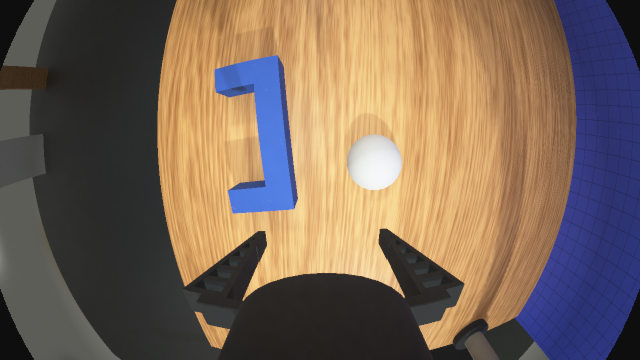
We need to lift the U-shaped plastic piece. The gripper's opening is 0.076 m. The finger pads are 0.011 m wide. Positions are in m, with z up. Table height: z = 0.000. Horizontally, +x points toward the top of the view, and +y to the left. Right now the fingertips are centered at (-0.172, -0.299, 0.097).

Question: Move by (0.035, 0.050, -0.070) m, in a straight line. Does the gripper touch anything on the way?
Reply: No

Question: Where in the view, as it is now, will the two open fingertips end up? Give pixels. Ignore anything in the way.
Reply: (233, 169) and (309, 167)

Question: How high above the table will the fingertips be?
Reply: 0.026 m
